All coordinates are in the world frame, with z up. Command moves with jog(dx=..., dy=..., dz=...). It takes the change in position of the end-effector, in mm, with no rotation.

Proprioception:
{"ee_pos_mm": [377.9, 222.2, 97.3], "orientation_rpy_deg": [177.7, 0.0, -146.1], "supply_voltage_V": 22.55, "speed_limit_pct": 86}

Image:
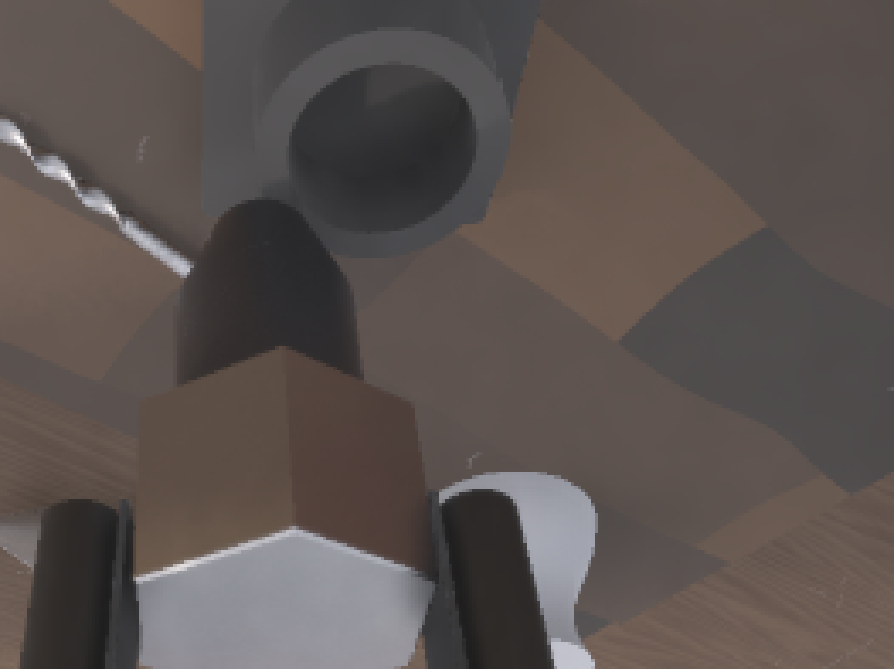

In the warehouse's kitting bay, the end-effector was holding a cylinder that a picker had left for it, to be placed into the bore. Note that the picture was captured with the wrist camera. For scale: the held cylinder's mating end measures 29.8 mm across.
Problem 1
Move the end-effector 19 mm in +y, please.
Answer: jog(dx=0.0, dy=19.0, dz=0.0)
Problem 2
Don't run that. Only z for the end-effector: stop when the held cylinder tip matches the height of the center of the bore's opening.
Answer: jog(dx=0.0, dy=0.0, dz=-2.6)
